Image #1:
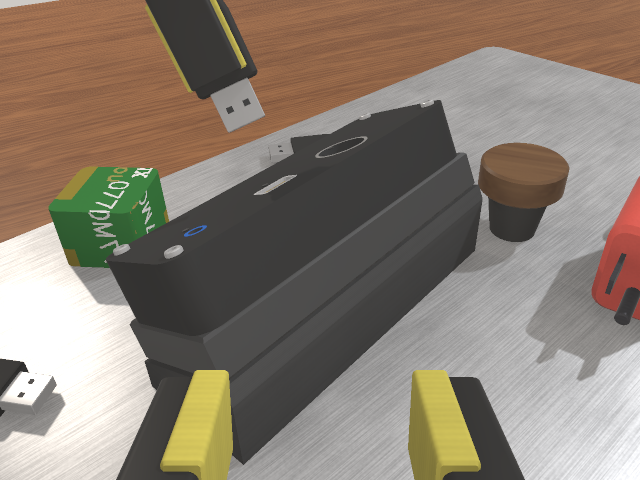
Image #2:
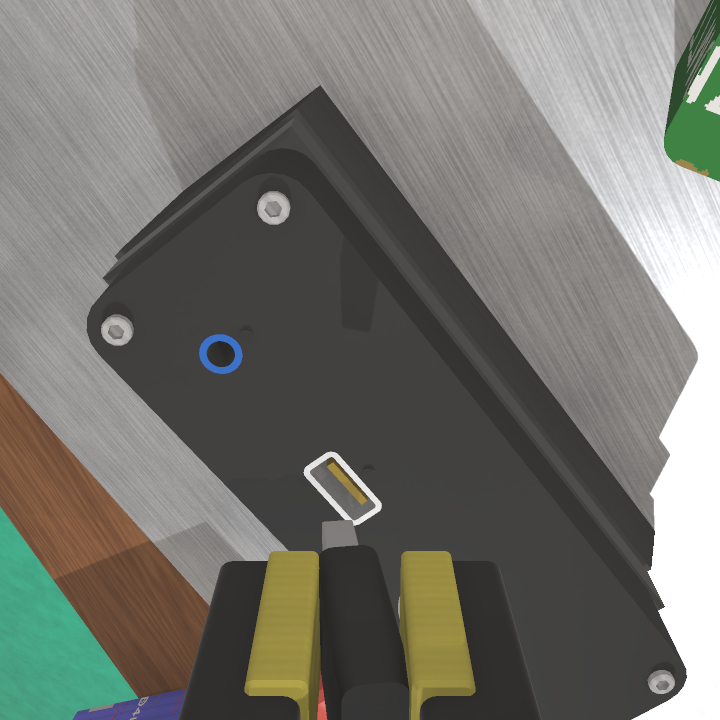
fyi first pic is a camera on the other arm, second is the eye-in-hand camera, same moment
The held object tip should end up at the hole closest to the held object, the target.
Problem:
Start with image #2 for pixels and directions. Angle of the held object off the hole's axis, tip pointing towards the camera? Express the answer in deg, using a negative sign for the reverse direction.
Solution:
-4.1
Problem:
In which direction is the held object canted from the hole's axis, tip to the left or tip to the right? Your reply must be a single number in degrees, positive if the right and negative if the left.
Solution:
-7.4
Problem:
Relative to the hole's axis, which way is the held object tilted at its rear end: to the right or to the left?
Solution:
Right
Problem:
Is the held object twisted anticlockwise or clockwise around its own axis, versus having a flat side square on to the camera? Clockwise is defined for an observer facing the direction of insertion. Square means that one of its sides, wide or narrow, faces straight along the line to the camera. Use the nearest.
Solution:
Clockwise
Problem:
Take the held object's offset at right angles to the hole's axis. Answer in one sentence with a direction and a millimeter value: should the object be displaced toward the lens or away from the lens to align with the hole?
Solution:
It should be displaced 1.2 mm away from the lens.
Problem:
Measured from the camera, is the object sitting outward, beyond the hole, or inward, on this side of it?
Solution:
Inward
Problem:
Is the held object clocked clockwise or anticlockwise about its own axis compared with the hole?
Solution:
Clockwise
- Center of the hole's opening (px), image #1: [275, 184]
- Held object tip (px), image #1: [247, 124]
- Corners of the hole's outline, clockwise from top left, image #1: [256, 193], [284, 177], [294, 176], [265, 192]
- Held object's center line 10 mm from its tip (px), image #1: [232, 92]
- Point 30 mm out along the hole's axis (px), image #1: [238, 90]
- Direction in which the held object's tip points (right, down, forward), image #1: [0.42, 0.89, 0.18]
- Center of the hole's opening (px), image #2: [343, 489]
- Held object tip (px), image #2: [337, 555]
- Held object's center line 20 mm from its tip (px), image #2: [355, 643]
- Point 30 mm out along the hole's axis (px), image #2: [339, 606]
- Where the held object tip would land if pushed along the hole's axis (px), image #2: [340, 483]
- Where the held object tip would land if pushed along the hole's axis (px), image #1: [272, 186]
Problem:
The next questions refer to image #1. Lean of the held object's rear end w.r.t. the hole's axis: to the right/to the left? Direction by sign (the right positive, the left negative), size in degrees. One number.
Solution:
-3.6
